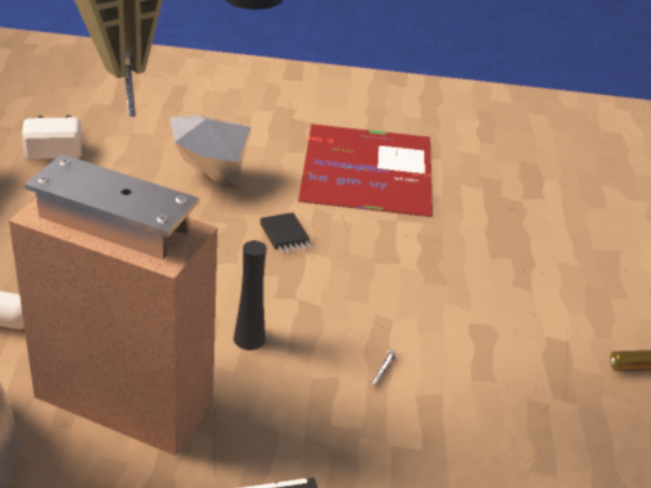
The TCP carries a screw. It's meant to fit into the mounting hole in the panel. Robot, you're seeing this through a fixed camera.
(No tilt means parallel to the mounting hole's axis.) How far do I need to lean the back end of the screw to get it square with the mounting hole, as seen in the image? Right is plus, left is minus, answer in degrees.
3°

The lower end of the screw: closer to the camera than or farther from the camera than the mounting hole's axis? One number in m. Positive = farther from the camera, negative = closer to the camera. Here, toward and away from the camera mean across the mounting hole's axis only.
0.009

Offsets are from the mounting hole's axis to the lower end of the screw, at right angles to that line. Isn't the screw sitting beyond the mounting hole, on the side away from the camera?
Yes
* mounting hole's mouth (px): (126, 191)
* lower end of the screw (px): (132, 115)
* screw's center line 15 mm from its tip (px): (128, 82)
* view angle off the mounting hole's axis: 55°
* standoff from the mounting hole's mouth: 0.030 m
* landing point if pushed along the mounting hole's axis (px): (134, 178)
